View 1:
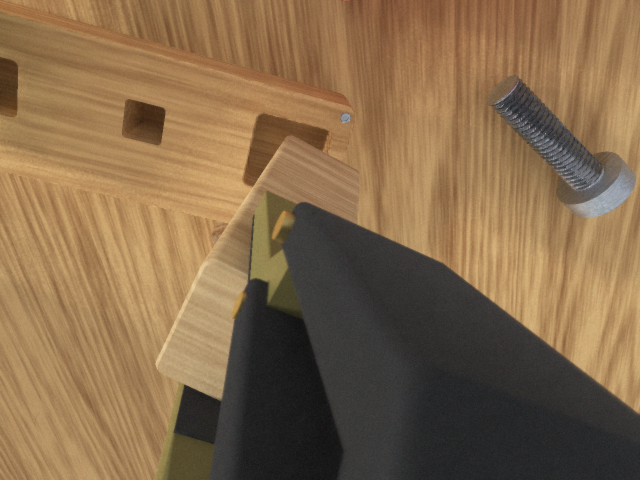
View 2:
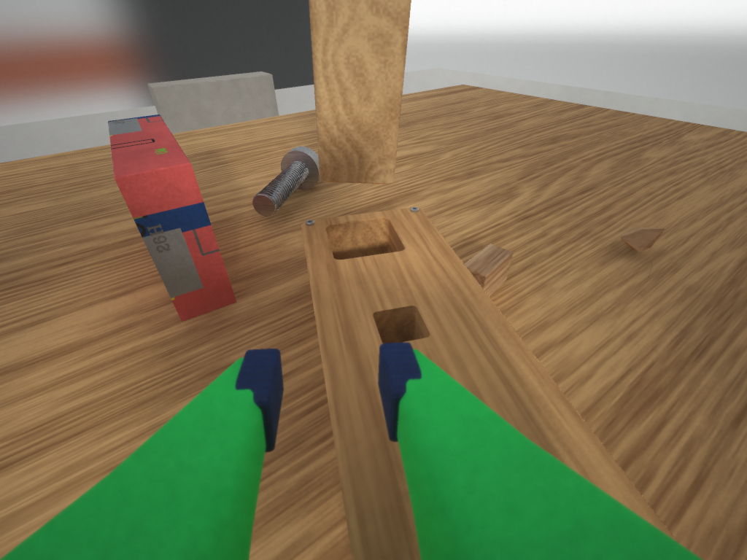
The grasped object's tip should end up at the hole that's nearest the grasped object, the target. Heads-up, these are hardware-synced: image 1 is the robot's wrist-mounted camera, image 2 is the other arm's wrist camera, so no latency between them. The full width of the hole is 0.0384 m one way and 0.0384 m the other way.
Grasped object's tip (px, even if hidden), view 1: (306, 187)
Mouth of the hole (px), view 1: (286, 158)
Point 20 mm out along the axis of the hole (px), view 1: (286, 170)
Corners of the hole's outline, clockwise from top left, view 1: (258, 112), (333, 132), (313, 201), (241, 184)
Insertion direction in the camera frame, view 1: [-0.03, -0.41, 0.91]
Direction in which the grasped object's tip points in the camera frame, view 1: [0.11, -0.41, 0.90]
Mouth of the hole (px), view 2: (363, 236)
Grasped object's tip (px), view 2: (357, 166)
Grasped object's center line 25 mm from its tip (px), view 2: (358, 116)
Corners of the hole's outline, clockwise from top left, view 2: (325, 224), (387, 216), (406, 249), (334, 260)
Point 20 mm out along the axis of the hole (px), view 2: (362, 203)
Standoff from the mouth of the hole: 36.6 mm
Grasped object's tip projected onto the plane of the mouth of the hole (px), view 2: (360, 228)
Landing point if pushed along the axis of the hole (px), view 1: (304, 163)
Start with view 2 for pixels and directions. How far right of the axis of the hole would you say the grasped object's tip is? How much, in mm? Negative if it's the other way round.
-1.6
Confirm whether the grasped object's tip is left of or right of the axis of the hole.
Left
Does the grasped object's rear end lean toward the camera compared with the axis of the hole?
Yes
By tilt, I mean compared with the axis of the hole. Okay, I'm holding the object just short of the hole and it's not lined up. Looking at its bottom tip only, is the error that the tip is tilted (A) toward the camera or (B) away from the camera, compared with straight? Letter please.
B
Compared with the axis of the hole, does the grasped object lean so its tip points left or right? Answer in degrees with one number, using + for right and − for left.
-3.5
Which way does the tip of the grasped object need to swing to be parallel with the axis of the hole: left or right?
Right
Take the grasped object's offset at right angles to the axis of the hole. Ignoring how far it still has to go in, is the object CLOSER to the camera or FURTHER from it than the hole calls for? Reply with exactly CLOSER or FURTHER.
FURTHER
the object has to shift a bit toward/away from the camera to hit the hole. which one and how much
toward, 9.2 mm
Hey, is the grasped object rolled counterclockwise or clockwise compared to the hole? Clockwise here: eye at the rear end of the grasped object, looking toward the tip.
Clockwise
